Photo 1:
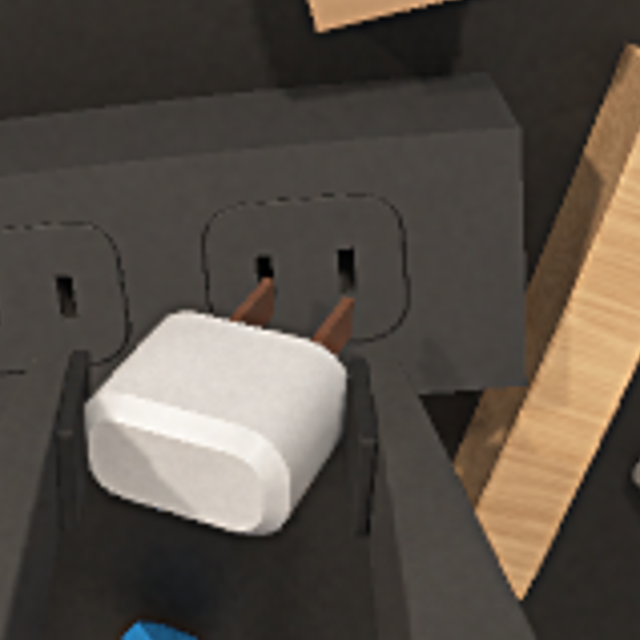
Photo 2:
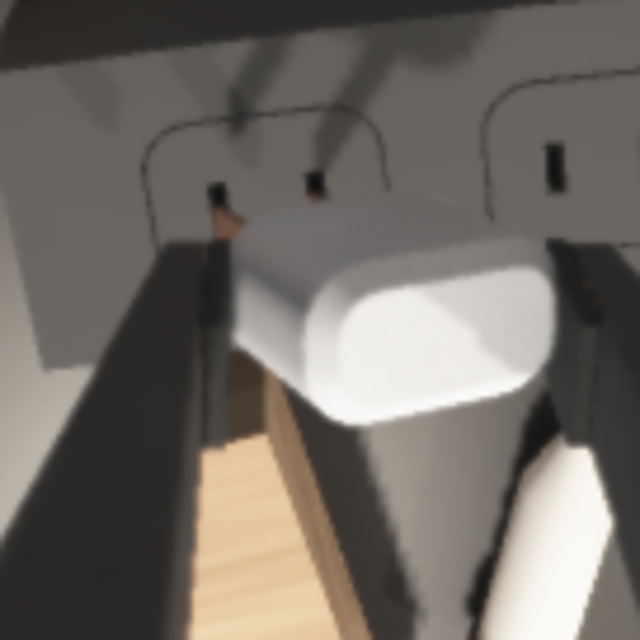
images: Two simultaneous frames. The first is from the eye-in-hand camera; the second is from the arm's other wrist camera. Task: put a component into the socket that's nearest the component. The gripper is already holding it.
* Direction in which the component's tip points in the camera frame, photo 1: [0.48, -0.59, 0.65]
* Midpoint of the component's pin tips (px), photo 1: x=309, y=304
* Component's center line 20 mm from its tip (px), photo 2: x=338, y=268
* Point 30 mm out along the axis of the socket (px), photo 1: x=314, y=360
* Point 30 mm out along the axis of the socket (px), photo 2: x=269, y=309
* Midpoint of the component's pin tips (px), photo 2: x=267, y=224
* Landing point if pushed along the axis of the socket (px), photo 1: x=307, y=280
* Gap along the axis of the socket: 9.1 mm
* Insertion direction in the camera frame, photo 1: [0.09, -0.54, 0.84]
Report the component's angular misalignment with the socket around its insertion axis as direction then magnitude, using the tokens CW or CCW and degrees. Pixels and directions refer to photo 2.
CW 7
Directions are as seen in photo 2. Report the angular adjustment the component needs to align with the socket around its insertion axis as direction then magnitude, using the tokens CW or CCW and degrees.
CCW 7
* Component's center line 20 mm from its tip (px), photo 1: x=254, y=373
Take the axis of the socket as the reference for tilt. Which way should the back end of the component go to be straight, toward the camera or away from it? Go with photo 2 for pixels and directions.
Away from the camera, by 8°.
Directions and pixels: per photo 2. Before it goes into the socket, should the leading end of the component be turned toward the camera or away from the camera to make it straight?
toward
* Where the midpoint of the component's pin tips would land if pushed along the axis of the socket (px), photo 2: x=266, y=195
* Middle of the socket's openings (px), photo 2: x=268, y=202
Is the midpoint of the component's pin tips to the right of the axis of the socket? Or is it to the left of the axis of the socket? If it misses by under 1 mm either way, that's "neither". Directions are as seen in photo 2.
neither
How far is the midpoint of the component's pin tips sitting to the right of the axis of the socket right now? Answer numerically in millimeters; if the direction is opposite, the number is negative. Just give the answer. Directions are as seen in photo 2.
-0.2
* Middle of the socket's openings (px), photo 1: x=306, y=274
